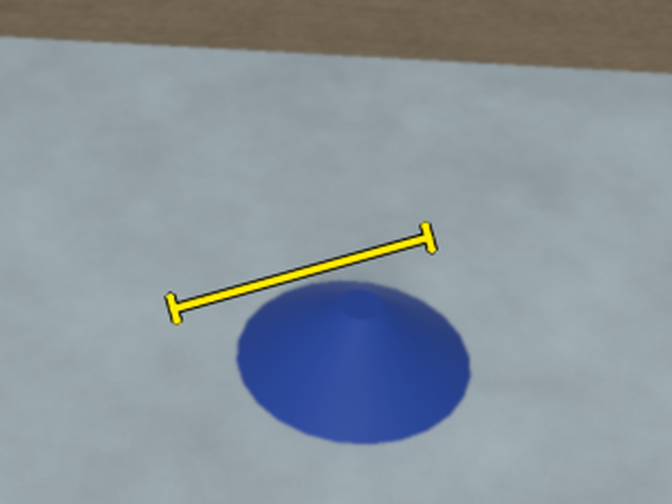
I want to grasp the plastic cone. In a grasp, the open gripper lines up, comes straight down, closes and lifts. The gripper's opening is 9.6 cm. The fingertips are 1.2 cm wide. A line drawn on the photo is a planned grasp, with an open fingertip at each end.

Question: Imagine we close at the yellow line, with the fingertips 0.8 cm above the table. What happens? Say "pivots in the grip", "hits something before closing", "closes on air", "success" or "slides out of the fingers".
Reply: closes on air
